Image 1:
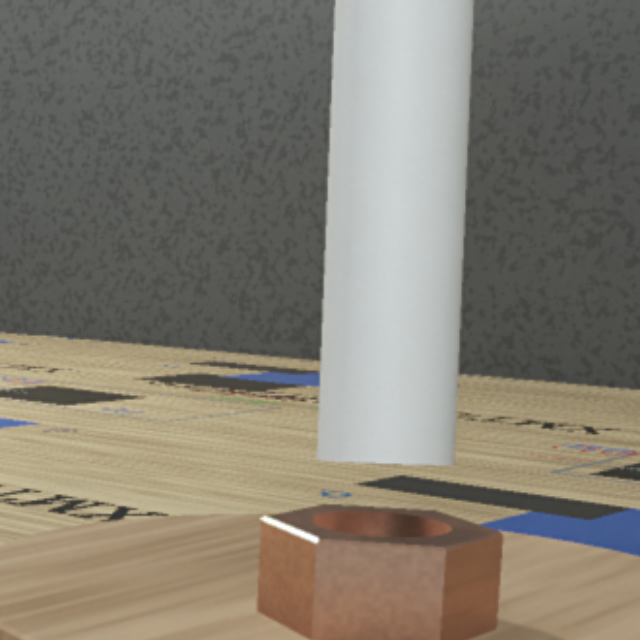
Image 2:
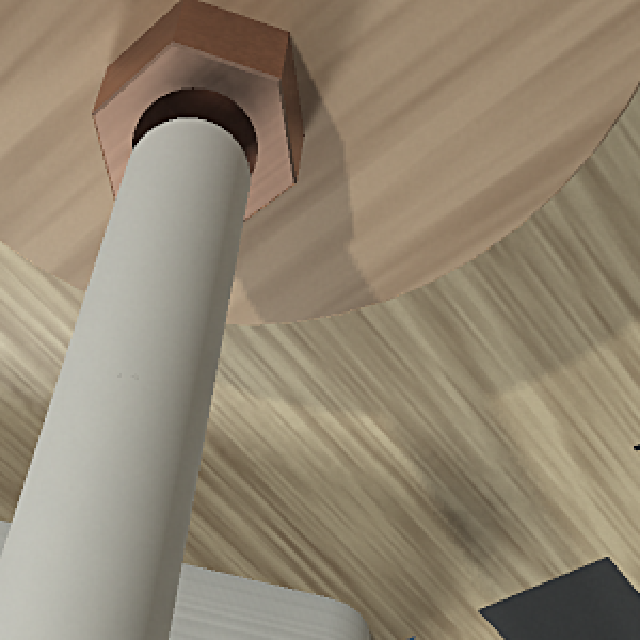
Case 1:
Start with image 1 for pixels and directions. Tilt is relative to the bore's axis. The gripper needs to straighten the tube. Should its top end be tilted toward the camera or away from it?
toward
